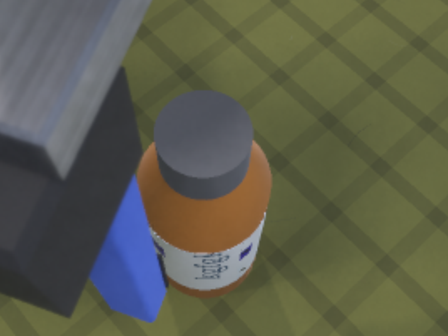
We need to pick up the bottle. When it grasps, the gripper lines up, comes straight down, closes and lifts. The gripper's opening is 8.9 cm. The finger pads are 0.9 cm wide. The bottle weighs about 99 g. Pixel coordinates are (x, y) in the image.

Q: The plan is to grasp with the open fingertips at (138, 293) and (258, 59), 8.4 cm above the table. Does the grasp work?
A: Yes
